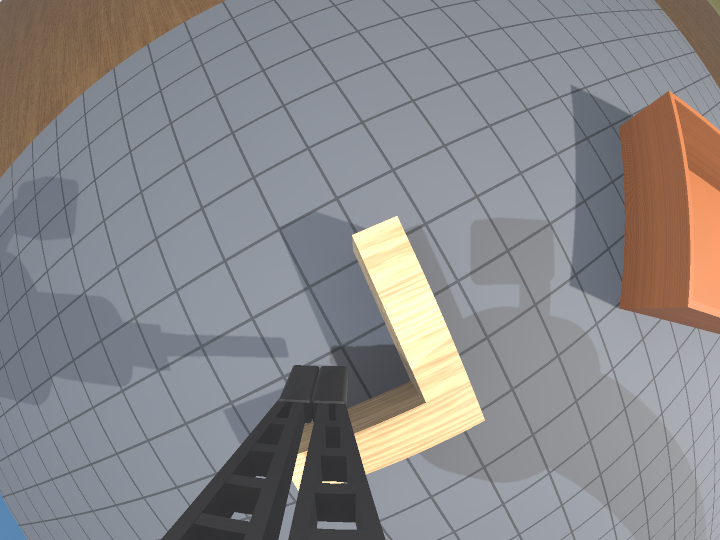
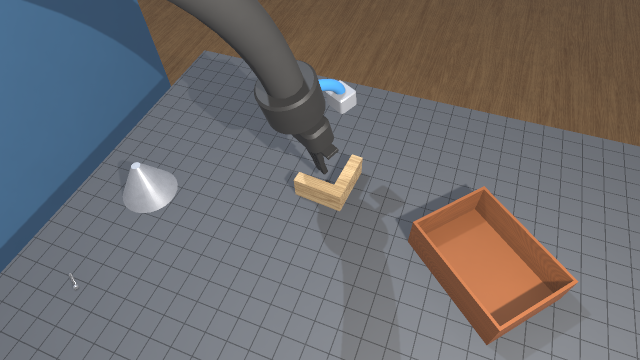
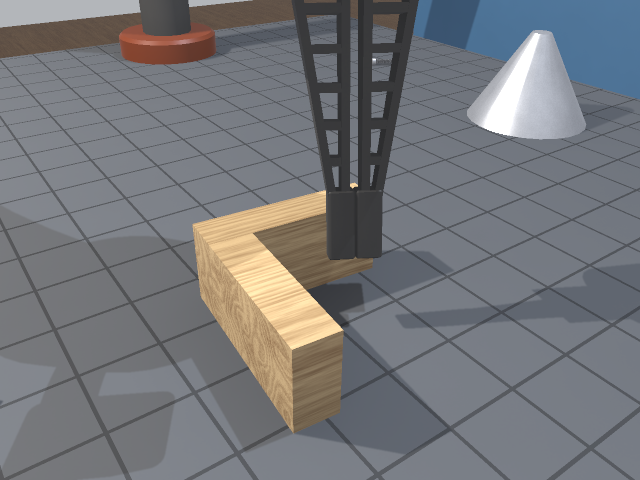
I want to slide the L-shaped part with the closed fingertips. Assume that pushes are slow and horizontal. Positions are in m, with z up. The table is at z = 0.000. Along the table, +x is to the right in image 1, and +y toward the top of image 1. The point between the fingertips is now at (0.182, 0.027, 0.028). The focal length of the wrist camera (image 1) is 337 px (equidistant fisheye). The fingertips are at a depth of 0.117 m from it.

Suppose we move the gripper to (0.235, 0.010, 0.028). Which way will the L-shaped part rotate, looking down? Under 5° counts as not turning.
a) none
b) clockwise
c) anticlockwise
c

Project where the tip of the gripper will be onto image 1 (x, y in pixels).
(462, 416)

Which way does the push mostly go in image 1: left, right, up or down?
right

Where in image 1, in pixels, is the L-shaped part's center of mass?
(392, 375)
